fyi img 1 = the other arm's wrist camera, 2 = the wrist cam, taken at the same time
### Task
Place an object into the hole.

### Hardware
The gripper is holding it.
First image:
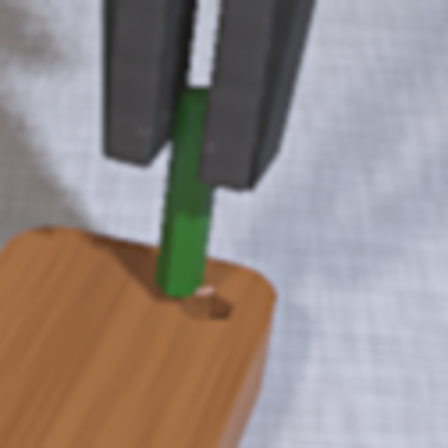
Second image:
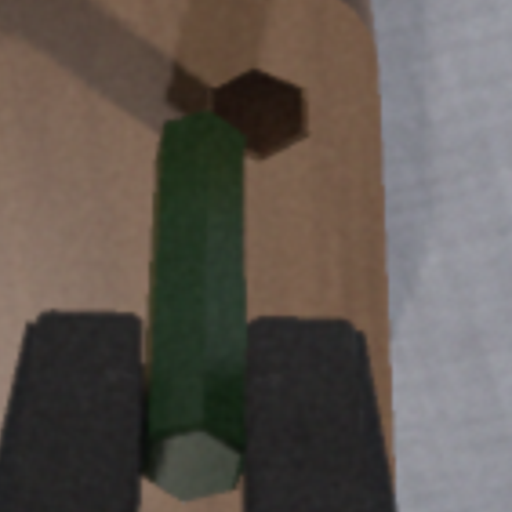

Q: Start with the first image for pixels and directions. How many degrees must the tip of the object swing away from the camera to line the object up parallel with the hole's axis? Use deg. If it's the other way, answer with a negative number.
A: -0.1
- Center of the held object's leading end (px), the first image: x=178, y=286
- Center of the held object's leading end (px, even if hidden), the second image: x=199, y=143
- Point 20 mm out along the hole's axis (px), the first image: x=222, y=190
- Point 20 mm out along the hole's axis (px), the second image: x=259, y=292

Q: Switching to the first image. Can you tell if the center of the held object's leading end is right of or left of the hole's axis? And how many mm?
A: Left, 4.6 mm

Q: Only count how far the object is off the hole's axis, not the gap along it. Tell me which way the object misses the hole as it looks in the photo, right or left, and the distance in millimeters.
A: Left, 4.6 millimeters
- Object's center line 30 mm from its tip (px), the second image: x=193, y=441
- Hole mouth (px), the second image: x=256, y=114
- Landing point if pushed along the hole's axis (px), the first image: x=176, y=300
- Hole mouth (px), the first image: x=206, y=304

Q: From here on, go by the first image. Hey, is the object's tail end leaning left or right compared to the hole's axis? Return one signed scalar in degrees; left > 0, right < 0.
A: -0.1
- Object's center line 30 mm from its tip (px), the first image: x=200, y=108
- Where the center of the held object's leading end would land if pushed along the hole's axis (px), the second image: x=200, y=123

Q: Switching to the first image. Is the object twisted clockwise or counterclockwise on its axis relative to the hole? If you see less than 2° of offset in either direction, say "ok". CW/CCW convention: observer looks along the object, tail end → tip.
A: Clockwise

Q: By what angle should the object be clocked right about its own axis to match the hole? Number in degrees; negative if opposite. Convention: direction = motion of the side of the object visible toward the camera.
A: 14.6

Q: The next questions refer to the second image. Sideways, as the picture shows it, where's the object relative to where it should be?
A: Too far left

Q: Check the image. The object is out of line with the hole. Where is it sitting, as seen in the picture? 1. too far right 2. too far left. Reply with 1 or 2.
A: 2
